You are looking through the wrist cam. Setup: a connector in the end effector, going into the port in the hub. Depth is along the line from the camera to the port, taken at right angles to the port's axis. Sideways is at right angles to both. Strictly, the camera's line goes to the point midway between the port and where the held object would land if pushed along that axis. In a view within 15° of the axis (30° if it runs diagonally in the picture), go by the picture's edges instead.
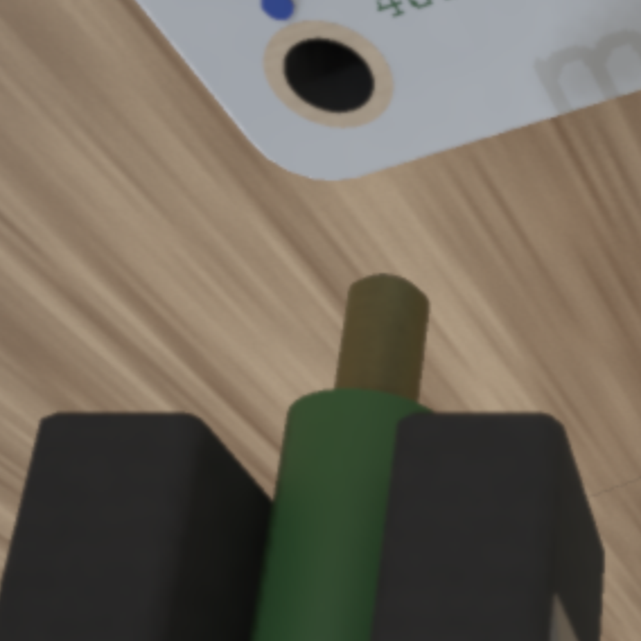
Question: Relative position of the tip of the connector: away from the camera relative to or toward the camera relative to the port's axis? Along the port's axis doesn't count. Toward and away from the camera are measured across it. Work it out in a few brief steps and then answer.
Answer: Leading end at (390, 289), port at (329, 76)
Gap along the axis ≈ 11.4 mm
Pushed straight in, it lands at (403, 178)
Its miss has a component of 82.3 px away from the camera
Scale that way ≈ 11.22 px/mm
Offset = 82.3 / 11.22 = 7.3 mm
So: Away
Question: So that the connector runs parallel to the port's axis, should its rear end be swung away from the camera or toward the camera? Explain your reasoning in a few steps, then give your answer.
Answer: Leading end at (390, 289)
20 mm back along its center line: (355, 553)
If it were straight, that would be at (364, 527)
The difference has a component of 32.5 px away from the camera
At about 8.72 px/mm, that's 32.5 / 8.72 = 3.7 mm
Its rear end leans asin(3.7 / 20) = 11° that way, so its leading end points toward the camera
So: Toward
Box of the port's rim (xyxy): [282, 37, 374, 112]
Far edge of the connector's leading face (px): (388, 304)
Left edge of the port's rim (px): (282, 64)
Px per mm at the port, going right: 15.9
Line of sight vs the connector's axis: 57°
